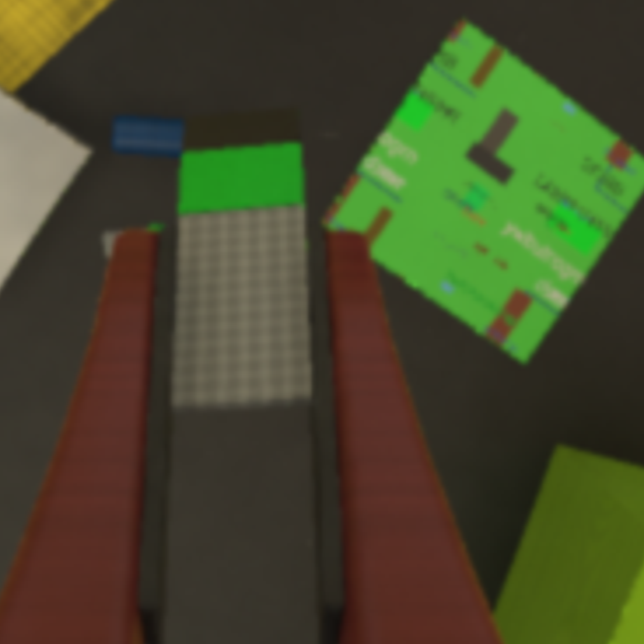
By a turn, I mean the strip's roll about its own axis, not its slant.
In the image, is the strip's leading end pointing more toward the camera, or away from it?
away

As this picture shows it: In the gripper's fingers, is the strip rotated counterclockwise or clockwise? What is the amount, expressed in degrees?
7° counterclockwise

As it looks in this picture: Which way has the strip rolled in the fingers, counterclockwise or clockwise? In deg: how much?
7° counterclockwise
